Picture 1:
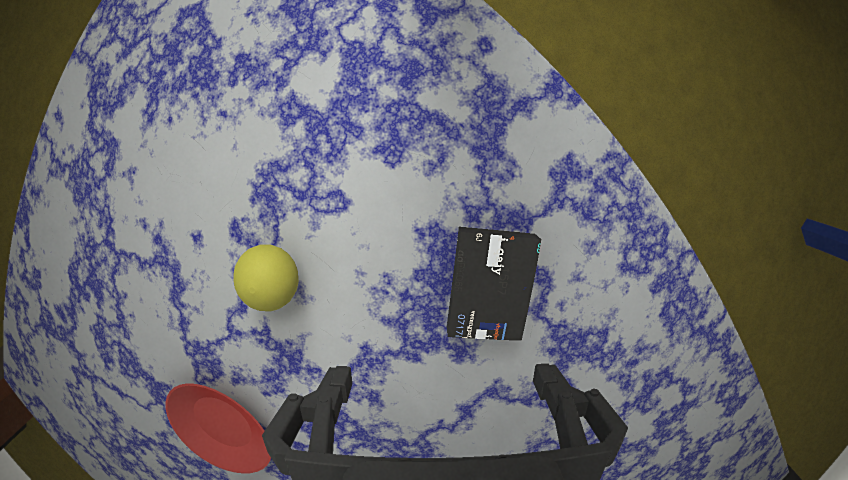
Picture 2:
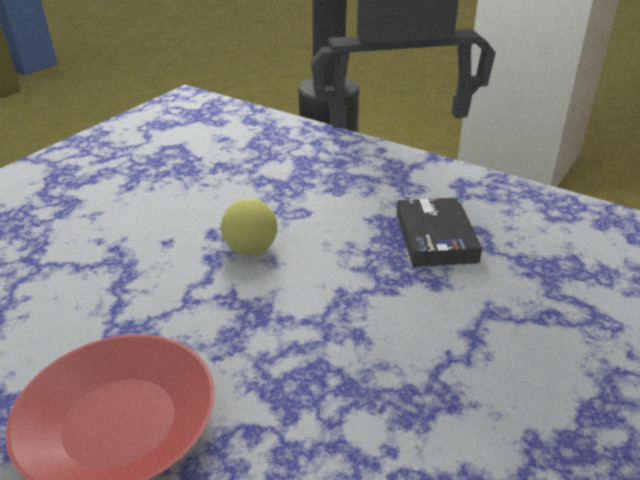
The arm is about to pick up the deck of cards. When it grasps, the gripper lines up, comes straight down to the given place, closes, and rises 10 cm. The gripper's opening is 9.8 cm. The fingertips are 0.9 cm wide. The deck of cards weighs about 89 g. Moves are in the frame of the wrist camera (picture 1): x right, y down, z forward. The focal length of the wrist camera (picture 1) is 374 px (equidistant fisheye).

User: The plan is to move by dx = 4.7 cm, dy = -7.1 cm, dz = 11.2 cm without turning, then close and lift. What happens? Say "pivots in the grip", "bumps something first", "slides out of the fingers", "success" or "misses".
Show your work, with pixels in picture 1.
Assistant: Open fingertips: (434, 241) and (551, 241)
Their height above the table: 0.8 cm
Way in: clear.
The fingers overlap it by 1.1 cm from their tips.
Width at the pads: 6.6 cm
Once gripped, the pads press on it head-on.
Weight: about 89 g
Center of mass: (491, 286), 3.8 cm horizontally from the middle of where it's gripped
The pads can hold that.
Answer: success

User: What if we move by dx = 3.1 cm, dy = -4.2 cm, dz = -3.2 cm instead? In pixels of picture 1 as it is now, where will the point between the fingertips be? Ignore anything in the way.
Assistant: (519, 309)

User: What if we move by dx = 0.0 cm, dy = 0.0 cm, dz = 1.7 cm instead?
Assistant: (442, 366)

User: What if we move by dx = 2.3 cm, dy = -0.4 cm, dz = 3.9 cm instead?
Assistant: (476, 348)

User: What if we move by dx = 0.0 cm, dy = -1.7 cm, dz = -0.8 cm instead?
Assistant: (445, 351)

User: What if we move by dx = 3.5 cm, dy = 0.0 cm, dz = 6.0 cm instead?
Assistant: (490, 344)

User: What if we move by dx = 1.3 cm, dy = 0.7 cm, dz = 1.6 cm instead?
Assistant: (464, 378)

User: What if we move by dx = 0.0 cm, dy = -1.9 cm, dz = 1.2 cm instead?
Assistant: (443, 337)
